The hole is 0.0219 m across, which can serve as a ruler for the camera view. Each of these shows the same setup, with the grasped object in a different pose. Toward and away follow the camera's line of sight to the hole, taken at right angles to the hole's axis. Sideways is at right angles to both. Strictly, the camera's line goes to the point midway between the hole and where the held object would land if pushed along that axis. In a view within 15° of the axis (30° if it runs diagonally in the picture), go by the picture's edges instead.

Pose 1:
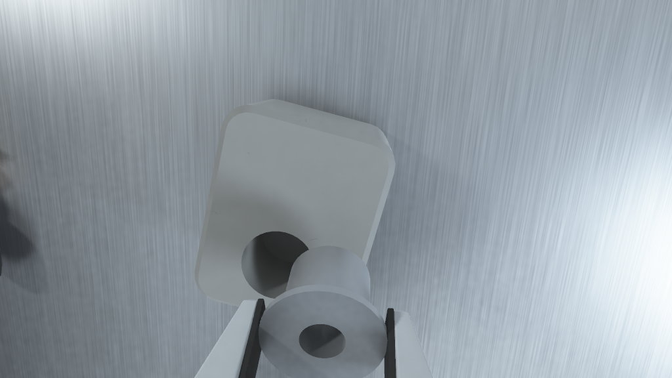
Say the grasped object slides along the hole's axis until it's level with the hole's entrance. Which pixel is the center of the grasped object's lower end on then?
[333, 259]

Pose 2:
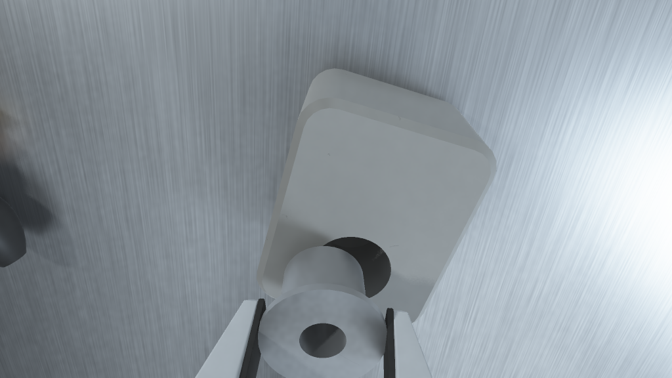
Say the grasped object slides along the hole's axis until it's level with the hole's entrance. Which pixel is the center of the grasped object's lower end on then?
[324, 270]

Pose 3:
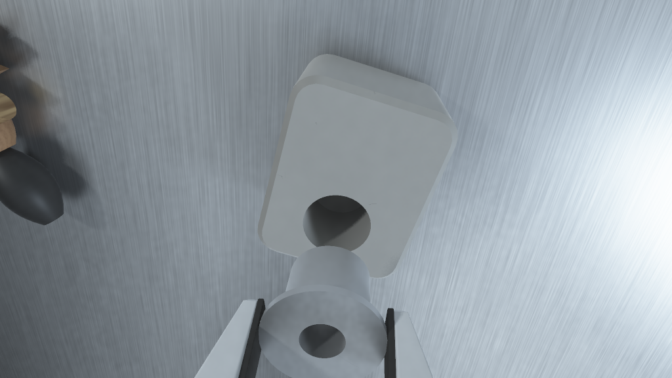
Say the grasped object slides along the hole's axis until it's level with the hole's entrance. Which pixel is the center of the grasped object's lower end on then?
[336, 225]

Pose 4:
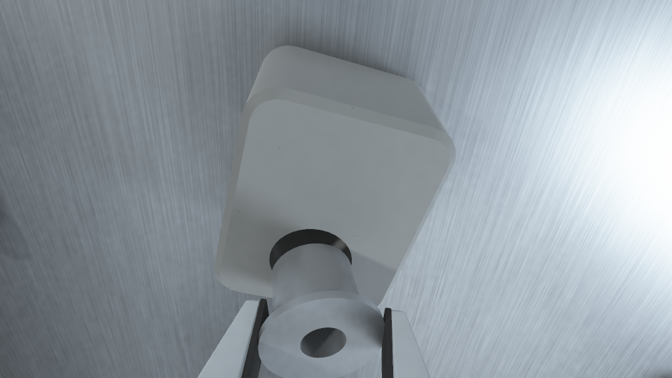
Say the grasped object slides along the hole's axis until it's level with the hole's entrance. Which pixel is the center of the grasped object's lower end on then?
[311, 267]

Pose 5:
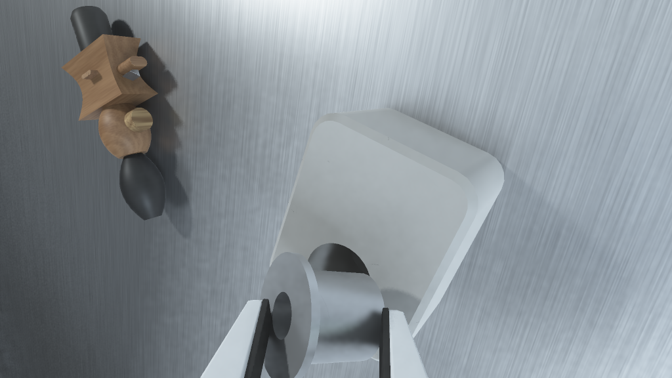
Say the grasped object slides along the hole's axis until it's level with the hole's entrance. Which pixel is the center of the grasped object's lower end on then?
[379, 296]

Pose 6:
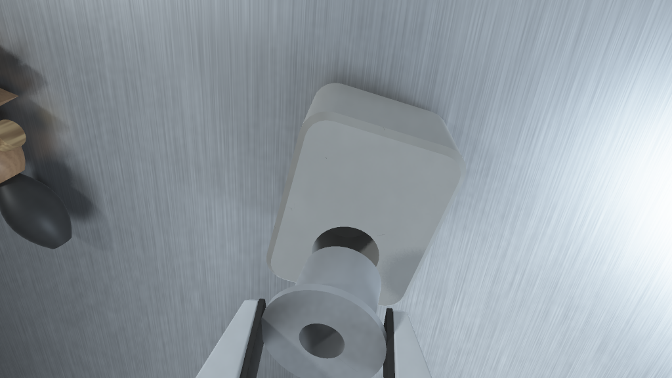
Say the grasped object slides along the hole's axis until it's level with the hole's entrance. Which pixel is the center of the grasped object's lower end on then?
[345, 231]

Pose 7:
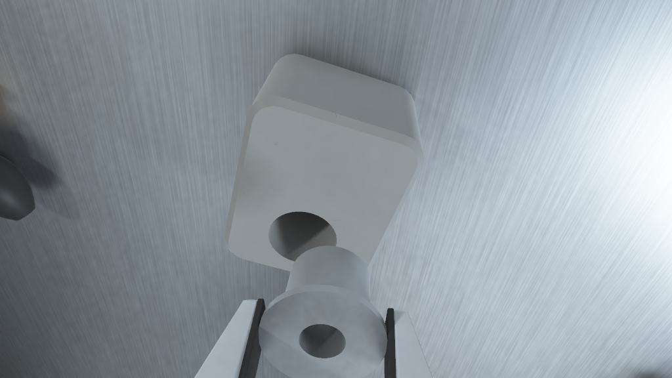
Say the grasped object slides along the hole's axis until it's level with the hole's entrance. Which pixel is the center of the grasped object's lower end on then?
[336, 224]

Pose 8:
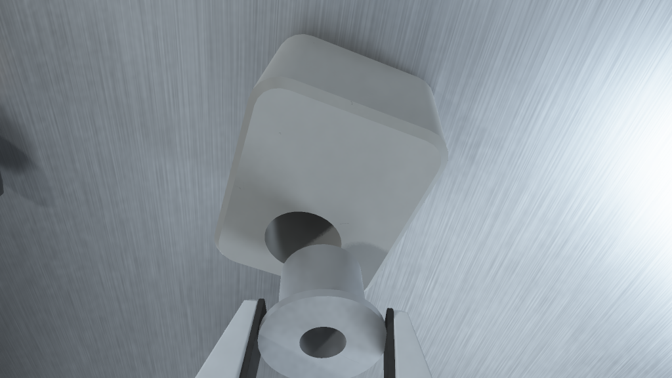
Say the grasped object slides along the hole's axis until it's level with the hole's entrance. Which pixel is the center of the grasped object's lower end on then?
[325, 248]
